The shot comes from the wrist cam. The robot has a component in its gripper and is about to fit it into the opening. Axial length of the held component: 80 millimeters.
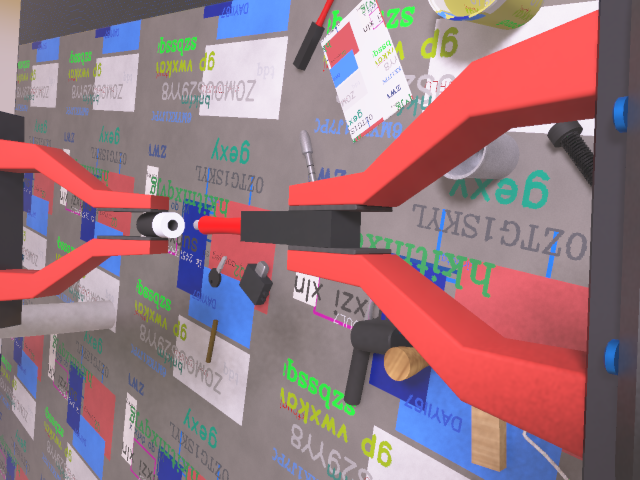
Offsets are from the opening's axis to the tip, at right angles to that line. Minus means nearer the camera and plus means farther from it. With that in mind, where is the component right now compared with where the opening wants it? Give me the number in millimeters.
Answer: -1 mm
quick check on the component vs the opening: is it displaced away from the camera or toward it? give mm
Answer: toward the camera, 1 mm
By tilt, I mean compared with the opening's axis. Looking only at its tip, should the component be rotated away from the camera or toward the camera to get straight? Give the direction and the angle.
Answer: Toward the camera, 2°
